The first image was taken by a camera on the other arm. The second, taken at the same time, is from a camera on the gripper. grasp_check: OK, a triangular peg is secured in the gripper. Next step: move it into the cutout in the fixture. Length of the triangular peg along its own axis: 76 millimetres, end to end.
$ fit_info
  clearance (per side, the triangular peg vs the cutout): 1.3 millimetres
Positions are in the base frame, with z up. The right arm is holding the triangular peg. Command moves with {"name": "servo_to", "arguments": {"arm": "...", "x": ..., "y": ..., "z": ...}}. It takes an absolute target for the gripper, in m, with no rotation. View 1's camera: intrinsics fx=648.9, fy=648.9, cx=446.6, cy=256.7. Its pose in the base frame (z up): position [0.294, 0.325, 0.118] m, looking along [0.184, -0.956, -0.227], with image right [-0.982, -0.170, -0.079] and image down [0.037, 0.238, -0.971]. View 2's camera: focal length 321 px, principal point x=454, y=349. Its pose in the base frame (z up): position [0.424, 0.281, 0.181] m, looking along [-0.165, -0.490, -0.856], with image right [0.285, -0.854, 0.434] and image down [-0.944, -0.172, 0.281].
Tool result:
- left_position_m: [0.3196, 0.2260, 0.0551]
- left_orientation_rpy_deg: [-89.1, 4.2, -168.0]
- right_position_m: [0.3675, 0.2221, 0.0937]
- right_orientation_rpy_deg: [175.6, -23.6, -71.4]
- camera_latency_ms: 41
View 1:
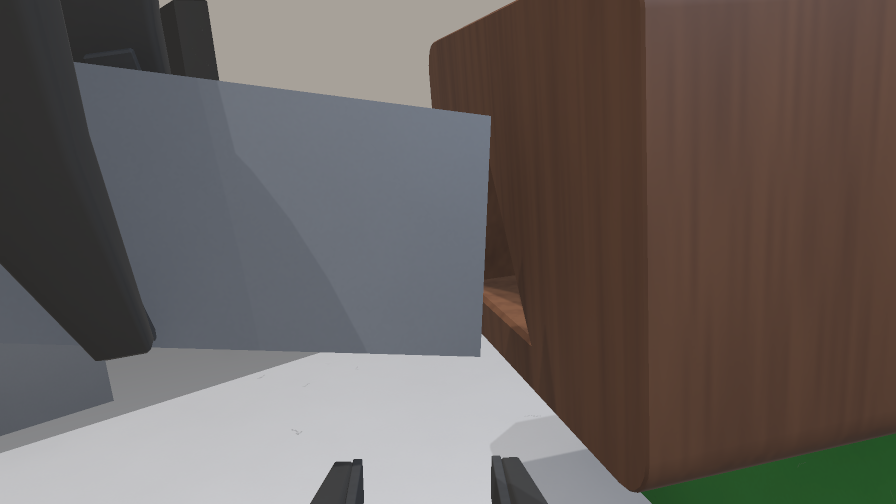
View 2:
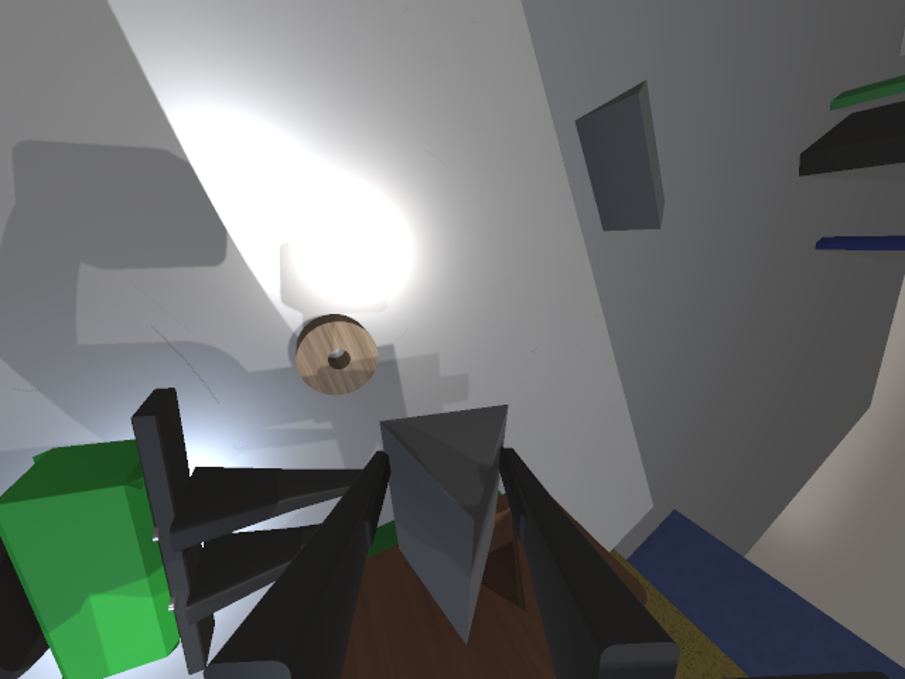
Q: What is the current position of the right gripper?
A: [0.3675, 0.2221, 0.0937]
